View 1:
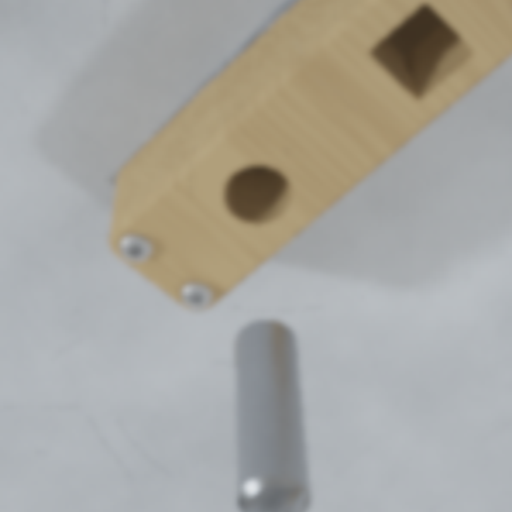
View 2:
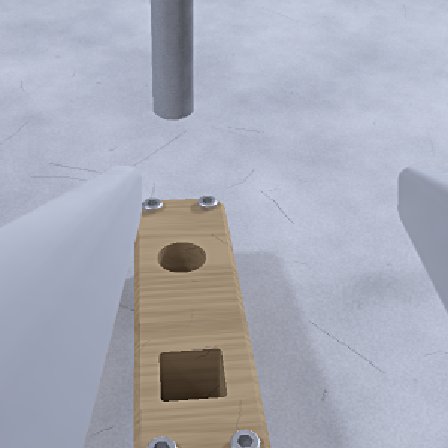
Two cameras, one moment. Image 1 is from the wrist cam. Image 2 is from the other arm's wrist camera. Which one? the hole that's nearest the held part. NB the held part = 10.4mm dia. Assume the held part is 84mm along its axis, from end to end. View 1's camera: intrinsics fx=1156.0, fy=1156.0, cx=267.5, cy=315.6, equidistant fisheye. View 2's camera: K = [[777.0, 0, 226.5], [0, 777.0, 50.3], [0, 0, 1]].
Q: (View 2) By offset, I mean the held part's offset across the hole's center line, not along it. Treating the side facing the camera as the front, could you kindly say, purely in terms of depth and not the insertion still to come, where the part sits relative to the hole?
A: Behind it
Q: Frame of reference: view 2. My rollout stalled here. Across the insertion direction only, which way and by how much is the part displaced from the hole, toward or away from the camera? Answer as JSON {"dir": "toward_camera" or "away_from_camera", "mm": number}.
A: {"dir": "away_from_camera", "mm": 1.5}
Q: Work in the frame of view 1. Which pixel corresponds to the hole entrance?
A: (257, 194)
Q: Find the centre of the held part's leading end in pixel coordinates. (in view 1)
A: (265, 340)
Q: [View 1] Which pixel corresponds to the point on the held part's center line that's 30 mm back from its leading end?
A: (272, 467)
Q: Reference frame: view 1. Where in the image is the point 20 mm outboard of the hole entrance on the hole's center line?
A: (260, 251)
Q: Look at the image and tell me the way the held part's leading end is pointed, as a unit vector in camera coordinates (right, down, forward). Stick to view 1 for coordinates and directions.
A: [-0.04, -0.59, 0.80]
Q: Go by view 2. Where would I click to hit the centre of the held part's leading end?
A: (173, 113)
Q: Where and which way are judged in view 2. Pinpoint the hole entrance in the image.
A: (181, 257)
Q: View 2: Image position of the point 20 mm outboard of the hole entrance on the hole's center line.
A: (181, 194)
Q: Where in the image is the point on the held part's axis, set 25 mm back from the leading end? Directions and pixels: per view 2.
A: (172, 20)
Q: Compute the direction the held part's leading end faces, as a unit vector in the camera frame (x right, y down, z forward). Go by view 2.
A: [-0.01, 0.93, 0.37]
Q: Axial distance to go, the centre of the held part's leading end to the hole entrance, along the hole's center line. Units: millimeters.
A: 43.2 mm
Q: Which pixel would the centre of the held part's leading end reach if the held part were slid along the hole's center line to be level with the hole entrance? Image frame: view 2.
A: (175, 254)
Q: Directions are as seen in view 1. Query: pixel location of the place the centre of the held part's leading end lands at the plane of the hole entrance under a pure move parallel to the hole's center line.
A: (258, 204)
